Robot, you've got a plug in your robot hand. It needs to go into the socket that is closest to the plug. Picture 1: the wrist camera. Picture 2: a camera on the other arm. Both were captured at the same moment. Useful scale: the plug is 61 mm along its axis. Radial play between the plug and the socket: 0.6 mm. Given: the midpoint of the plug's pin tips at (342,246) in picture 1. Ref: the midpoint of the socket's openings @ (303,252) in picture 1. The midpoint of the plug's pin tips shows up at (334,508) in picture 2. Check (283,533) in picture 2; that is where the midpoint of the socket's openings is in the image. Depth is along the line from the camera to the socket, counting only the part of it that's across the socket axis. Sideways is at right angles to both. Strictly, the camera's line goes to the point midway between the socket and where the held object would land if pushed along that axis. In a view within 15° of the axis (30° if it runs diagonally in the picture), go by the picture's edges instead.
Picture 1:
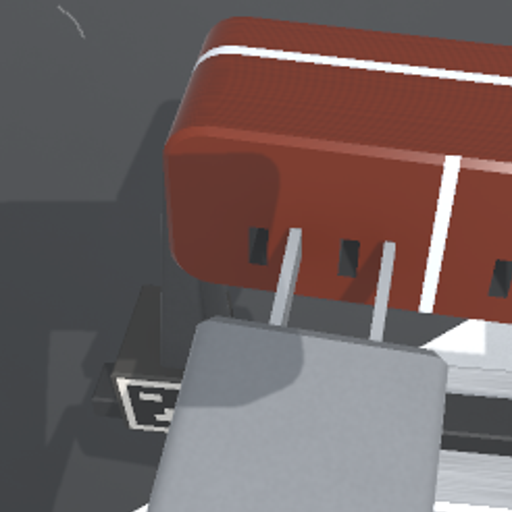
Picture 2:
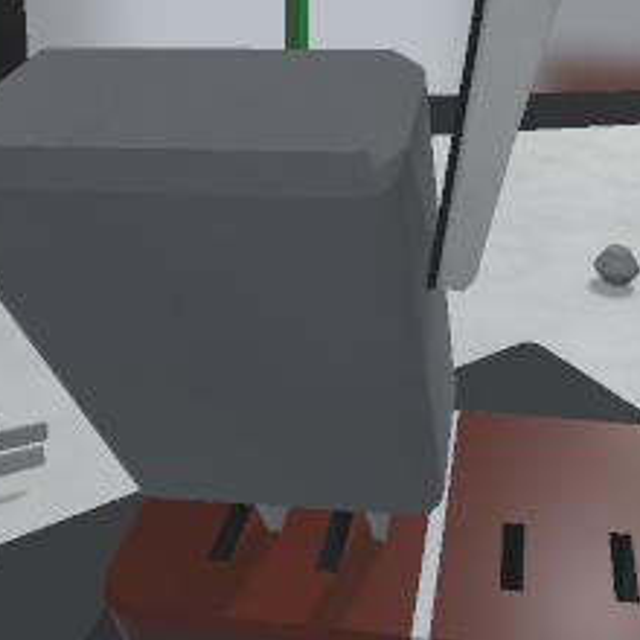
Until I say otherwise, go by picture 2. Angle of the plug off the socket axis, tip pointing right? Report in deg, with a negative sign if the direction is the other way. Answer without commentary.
6

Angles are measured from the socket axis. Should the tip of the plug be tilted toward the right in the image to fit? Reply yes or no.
no

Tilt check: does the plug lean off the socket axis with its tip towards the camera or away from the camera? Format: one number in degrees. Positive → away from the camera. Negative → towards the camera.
8

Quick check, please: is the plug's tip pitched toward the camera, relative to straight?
No

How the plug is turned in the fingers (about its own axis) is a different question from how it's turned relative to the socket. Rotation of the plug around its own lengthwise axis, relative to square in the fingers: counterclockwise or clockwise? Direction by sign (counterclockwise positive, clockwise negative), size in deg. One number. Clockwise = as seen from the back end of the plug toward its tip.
2
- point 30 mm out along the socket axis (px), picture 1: (266,433)
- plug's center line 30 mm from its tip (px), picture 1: (304,452)
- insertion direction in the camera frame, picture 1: [0.16, -0.67, 0.72]
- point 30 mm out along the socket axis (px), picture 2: (243,347)
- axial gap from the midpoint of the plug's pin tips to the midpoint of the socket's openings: 0.08 cm
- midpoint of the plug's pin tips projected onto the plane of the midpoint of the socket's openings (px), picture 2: (335,512)
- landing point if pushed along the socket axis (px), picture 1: (343,242)

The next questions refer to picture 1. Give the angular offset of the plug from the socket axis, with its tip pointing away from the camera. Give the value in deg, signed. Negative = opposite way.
-10
